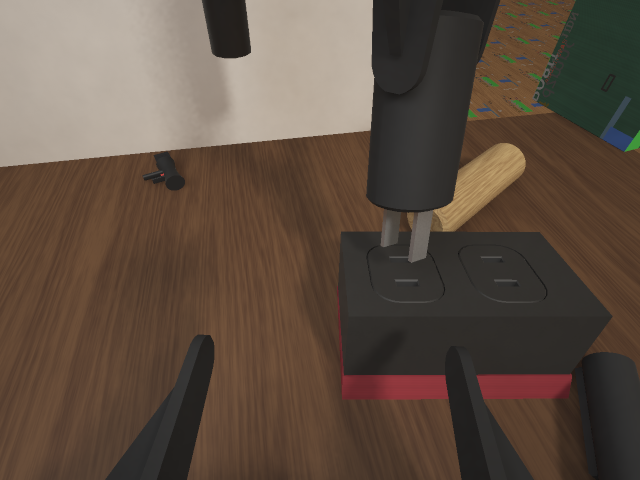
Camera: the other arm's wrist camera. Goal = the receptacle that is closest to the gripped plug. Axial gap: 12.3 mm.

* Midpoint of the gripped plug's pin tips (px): (402, 252)
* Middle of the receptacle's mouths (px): (403, 270)
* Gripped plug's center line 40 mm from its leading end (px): (418, 123)
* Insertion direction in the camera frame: [-0.01, 0.80, 0.60]
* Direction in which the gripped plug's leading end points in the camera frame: [-0.02, 0.91, 0.41]
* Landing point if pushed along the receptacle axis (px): (397, 280)
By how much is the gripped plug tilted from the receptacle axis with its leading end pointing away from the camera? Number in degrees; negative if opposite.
-12
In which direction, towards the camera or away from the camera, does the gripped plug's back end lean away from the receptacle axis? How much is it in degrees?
Away, 12°
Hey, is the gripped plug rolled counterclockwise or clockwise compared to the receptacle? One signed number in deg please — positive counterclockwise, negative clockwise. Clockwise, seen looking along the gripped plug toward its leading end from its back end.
32
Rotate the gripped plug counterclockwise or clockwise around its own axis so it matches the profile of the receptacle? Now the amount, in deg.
Clockwise, 32°
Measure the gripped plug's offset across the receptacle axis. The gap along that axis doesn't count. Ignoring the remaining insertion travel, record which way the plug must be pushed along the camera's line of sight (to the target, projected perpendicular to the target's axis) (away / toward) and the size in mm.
Away, 6 mm
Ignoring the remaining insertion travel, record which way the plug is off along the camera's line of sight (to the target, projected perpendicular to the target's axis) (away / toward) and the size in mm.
Toward, 6 mm
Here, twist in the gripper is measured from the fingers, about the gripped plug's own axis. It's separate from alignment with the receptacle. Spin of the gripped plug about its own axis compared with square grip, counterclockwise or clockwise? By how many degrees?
Clockwise, 14°
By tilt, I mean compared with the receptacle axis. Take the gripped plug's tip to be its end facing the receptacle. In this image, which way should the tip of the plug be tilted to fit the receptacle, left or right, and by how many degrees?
Left, 3 degrees
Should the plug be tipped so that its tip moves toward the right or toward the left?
Its tip should move toward the left.
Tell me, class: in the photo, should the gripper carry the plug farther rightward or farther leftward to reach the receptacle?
It should carry it farther rightward.
